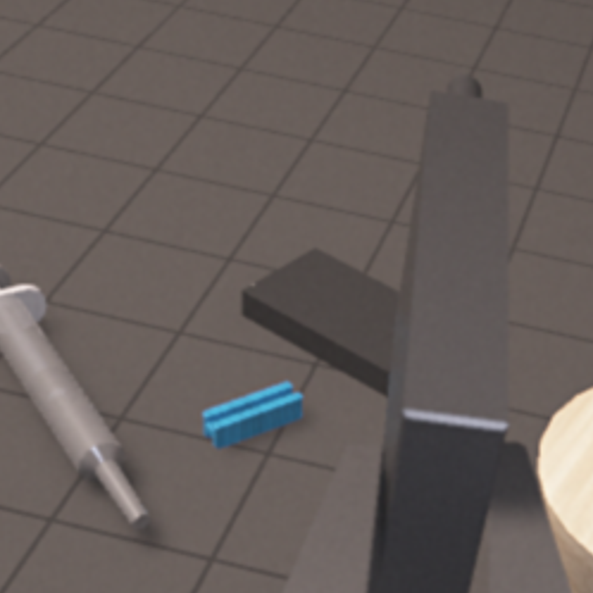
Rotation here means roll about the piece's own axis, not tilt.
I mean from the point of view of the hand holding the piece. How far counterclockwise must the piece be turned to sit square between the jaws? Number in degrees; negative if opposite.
+10
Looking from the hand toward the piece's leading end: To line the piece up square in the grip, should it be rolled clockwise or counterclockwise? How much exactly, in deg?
Counterclockwise, 10°
